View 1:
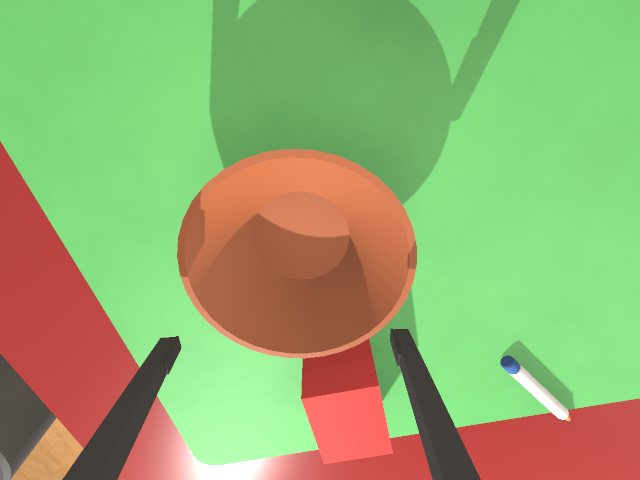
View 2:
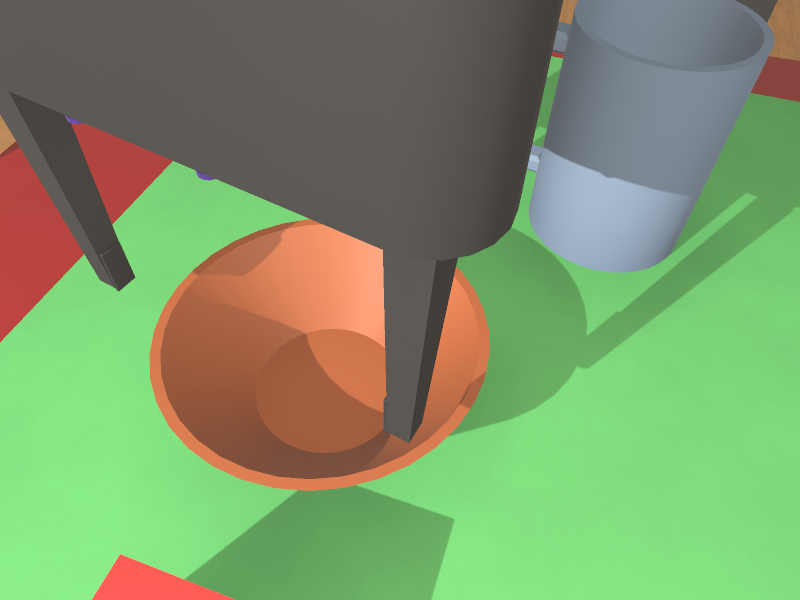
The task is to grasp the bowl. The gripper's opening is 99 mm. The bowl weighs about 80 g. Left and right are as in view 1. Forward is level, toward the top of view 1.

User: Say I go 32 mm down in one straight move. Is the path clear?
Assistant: No
